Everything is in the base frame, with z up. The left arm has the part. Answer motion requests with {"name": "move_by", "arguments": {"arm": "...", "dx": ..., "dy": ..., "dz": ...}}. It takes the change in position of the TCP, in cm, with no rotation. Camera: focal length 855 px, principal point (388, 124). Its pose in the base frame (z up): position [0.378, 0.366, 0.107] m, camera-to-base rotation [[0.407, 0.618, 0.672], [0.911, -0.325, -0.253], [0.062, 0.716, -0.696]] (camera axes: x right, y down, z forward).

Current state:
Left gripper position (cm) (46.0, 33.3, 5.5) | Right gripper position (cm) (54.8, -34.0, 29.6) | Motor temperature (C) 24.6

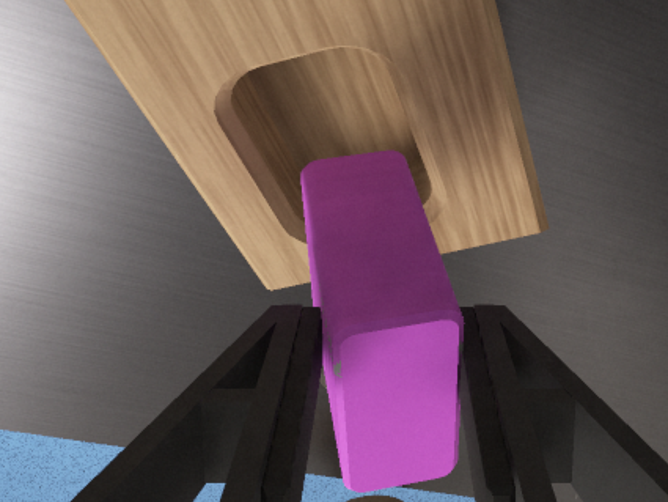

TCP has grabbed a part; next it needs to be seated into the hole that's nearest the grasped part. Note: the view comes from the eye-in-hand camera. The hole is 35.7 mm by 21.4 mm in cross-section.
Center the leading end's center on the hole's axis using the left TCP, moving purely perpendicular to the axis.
{"name": "move_by", "arguments": {"arm": "left", "dx": -0.4, "dy": 0.0, "dz": 0.0}}
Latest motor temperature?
24.6 C
